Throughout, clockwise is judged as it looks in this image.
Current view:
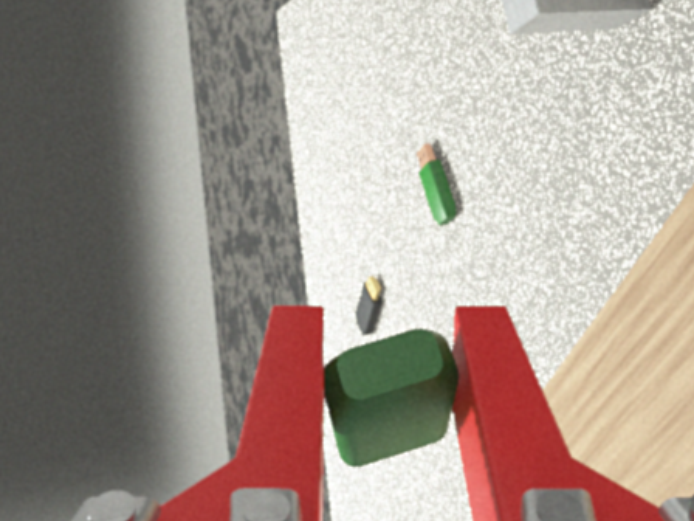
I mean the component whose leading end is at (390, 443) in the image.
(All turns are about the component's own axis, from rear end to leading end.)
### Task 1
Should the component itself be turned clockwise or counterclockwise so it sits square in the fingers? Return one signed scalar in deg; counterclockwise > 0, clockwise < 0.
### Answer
-16.0
